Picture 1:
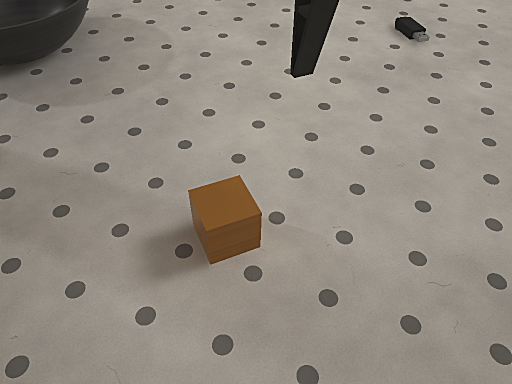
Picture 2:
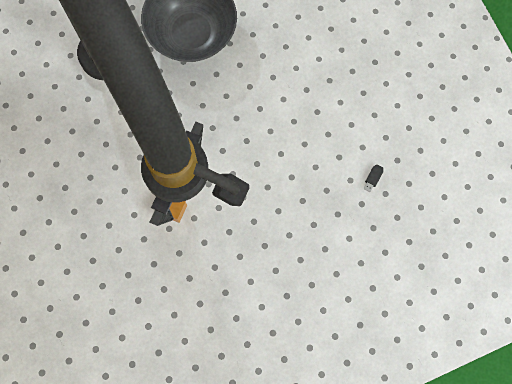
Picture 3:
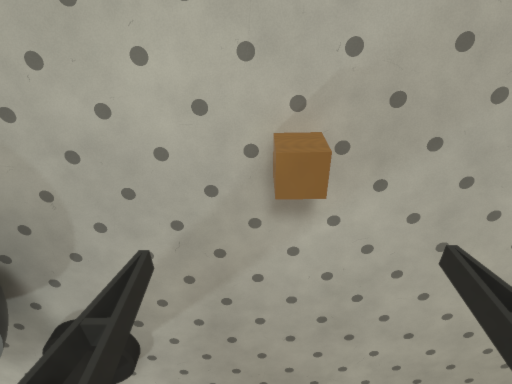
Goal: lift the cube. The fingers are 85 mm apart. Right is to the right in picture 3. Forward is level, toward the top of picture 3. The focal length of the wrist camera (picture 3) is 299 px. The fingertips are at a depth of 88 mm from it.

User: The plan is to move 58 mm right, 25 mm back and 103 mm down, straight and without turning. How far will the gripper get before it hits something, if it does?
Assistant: About 104 mm

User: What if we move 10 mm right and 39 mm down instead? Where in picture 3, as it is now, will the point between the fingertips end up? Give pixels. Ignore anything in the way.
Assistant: (310, 188)

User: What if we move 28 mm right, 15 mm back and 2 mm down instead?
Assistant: (379, 286)

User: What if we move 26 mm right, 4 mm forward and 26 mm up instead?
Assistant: (434, 327)

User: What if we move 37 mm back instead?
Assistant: (288, 333)
